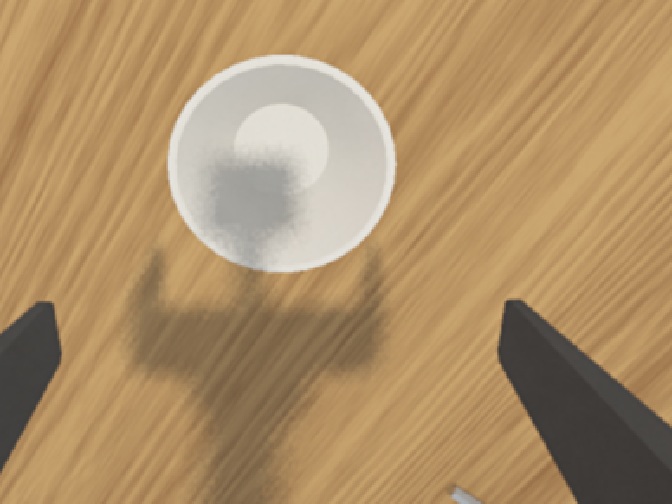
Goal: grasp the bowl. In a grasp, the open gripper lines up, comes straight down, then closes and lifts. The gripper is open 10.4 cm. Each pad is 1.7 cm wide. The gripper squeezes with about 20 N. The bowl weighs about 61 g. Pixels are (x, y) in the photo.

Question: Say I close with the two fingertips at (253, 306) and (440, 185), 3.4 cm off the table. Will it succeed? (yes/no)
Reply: no
